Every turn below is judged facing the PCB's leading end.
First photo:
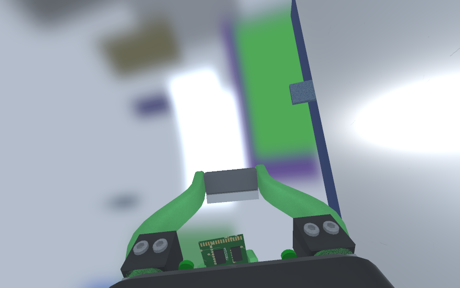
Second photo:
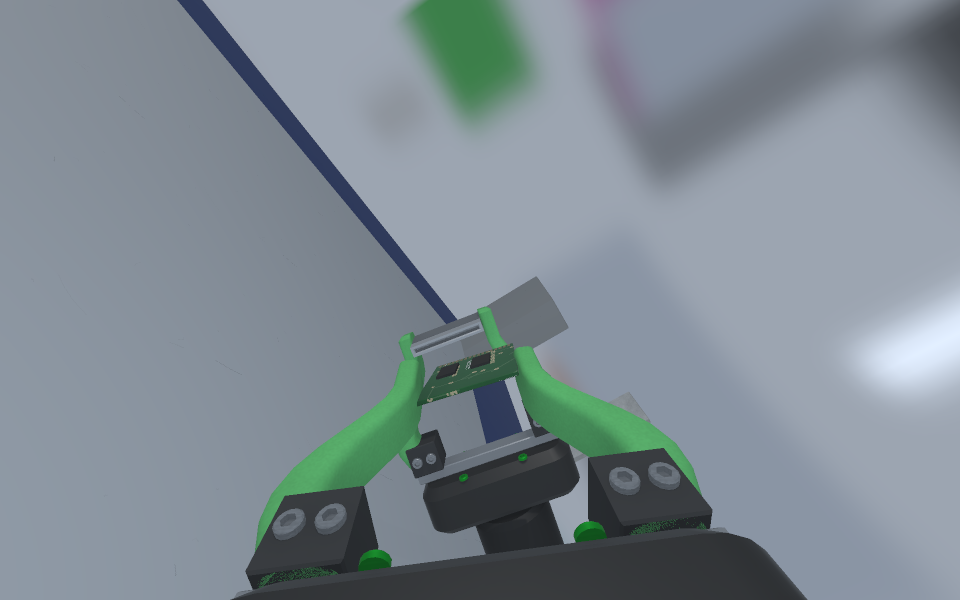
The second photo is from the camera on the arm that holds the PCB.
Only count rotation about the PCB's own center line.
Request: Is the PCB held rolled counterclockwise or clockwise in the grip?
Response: clockwise
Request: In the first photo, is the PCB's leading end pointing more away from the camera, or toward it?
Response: toward
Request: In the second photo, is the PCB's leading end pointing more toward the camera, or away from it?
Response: away
